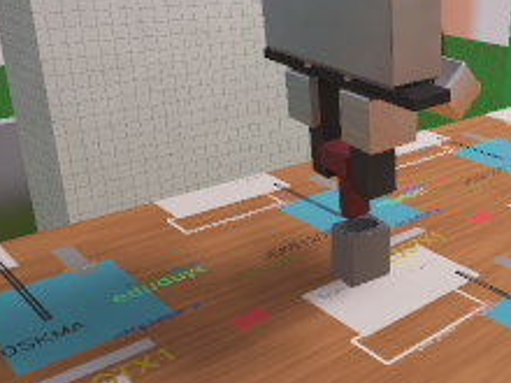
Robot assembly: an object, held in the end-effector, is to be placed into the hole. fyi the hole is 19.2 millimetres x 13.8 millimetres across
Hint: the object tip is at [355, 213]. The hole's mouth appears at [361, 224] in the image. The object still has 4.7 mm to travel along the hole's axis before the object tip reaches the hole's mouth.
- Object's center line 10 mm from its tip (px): [354, 196]
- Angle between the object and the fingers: 0 deg
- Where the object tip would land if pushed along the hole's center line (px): [355, 221]
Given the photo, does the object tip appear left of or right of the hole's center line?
Left
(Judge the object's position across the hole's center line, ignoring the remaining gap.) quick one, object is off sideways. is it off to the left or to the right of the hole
to the left
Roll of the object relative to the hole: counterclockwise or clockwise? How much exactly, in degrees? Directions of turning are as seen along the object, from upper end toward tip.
Hard to tell from this view: somewhere between 22 deg clockwise and 12 deg counterclockwise. A closer look or another angle would help.
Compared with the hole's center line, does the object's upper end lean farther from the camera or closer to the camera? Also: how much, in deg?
3 deg closer
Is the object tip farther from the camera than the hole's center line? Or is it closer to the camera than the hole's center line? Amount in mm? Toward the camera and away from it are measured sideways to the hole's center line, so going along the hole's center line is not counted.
Unclear from this view: somewhere between 5.0 mm closer and 7.0 mm farther. I'd look again from closer, or from another side.
